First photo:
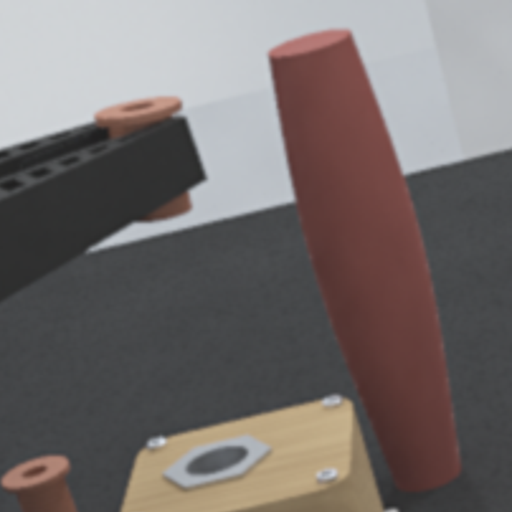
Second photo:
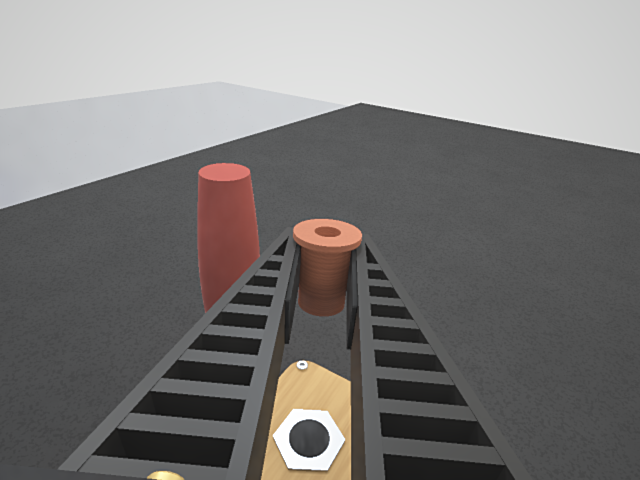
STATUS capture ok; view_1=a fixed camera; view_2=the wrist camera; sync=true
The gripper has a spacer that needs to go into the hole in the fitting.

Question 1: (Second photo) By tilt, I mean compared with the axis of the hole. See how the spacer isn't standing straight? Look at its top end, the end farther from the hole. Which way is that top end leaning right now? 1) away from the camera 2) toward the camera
1

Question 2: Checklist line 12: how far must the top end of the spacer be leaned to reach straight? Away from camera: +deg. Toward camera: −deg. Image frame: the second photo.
-5.6°

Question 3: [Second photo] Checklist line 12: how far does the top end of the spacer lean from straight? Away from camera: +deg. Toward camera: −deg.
5.6°

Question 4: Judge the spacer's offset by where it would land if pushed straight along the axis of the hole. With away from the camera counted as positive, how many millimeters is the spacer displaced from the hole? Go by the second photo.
6.0 mm

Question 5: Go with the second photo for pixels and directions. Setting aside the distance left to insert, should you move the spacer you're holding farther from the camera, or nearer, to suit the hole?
Nearer

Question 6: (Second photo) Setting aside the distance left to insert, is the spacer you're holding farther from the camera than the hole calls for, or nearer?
Farther
